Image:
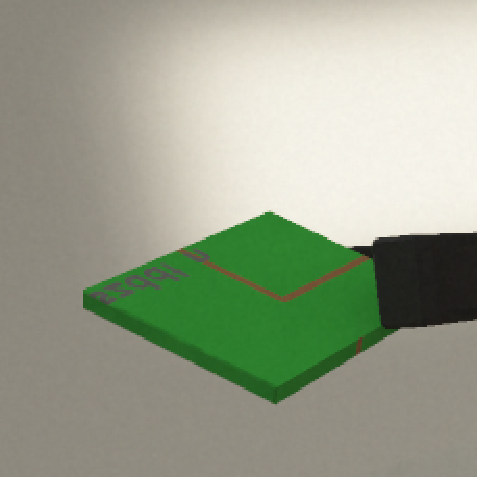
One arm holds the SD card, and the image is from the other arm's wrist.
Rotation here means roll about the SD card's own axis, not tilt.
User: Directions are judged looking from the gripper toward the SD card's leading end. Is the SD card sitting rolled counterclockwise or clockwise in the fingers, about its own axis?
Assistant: Counterclockwise
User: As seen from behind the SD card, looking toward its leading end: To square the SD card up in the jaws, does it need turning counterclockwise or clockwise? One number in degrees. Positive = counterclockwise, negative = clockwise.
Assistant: -28
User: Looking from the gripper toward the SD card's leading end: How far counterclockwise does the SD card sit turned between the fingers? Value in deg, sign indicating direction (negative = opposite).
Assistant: 28
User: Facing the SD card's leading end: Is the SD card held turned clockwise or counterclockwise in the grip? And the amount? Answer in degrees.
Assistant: Clockwise, 28°
